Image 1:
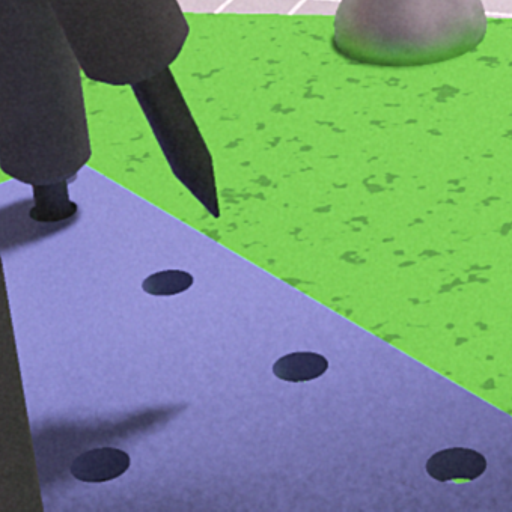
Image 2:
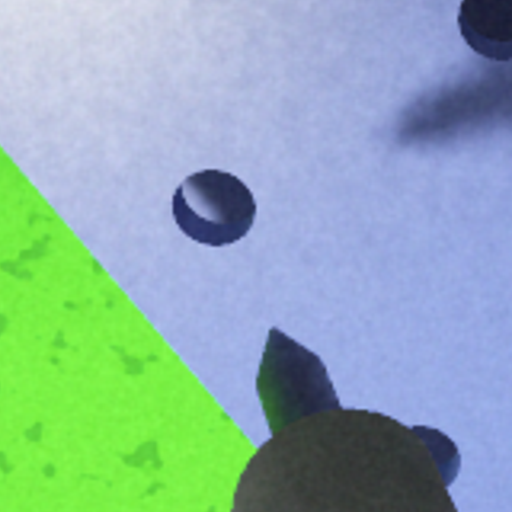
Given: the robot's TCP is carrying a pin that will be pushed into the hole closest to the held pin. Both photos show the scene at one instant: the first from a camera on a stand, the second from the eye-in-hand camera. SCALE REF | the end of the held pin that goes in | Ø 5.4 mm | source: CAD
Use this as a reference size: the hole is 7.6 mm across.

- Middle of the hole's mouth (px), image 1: (300, 366)
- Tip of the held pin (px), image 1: (217, 216)
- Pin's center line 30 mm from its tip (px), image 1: (121, 18)
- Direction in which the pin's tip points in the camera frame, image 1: [0.35, 0.83, 0.44]
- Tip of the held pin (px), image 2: (273, 331)
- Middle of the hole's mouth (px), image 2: (213, 208)
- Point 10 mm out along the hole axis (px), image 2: (195, 257)
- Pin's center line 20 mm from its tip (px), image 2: (321, 461)
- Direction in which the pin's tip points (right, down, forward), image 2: [-0.26, -0.33, 0.91]
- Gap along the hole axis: 24.1 mm
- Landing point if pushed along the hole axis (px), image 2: (309, 202)
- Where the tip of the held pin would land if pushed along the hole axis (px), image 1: (235, 375)

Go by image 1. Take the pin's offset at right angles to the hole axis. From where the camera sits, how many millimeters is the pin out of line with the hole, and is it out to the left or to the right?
8.7 mm, to the left

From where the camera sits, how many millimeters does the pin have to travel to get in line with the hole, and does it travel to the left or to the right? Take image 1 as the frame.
8.7 mm, to the right

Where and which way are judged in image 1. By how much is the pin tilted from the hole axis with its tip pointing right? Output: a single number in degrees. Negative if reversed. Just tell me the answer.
17

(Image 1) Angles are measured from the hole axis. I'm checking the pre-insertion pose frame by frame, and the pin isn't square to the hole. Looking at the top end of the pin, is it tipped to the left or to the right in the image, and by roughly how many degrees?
To the left, about 17°

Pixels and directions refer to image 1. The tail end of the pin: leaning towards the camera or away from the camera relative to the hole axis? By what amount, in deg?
0°

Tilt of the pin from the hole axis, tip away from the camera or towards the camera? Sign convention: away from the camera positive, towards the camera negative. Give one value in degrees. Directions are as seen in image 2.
7

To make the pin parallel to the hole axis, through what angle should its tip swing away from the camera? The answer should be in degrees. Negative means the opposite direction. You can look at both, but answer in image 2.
-7

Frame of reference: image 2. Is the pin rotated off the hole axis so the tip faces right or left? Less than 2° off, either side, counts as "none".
Left

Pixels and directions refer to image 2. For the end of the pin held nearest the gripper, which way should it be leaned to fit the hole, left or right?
left
